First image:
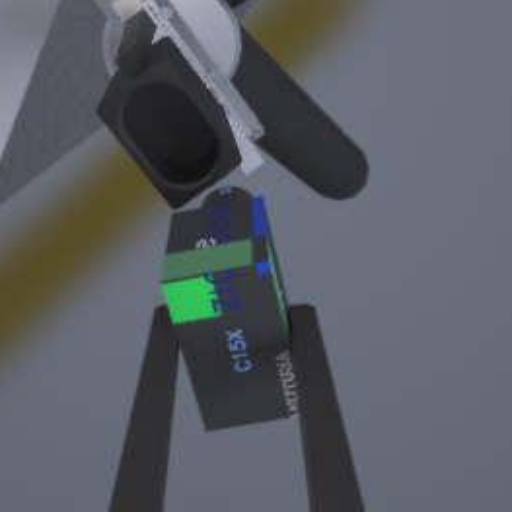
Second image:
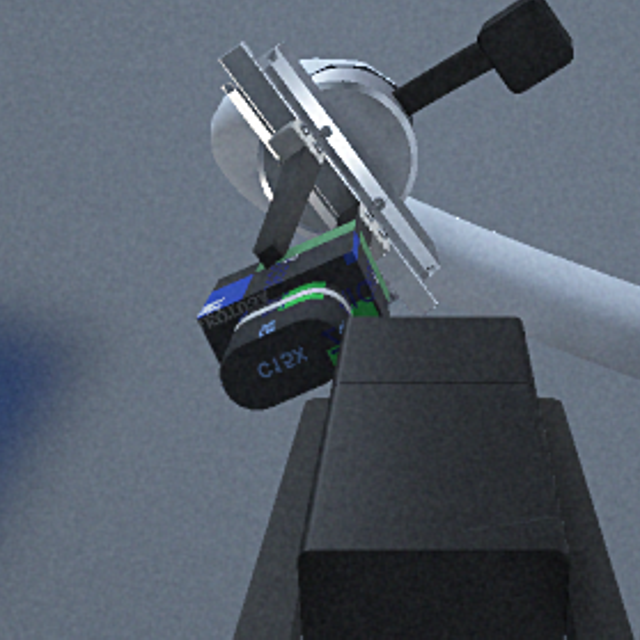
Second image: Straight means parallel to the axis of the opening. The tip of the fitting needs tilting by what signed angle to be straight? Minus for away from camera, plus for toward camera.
-10°
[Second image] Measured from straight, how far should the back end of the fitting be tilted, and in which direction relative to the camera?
10°, toward the camera
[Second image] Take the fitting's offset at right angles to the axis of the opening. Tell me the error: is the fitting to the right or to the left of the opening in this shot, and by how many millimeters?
To the left, 27.3 millimeters
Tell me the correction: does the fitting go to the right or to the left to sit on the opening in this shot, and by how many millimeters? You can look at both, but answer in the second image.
To the right, 27.3 millimeters
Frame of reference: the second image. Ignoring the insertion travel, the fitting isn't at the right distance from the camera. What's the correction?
Bring it closer to the camera.
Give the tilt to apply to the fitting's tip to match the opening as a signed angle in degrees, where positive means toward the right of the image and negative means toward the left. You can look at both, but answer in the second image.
-3°
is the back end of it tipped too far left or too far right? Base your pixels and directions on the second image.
left
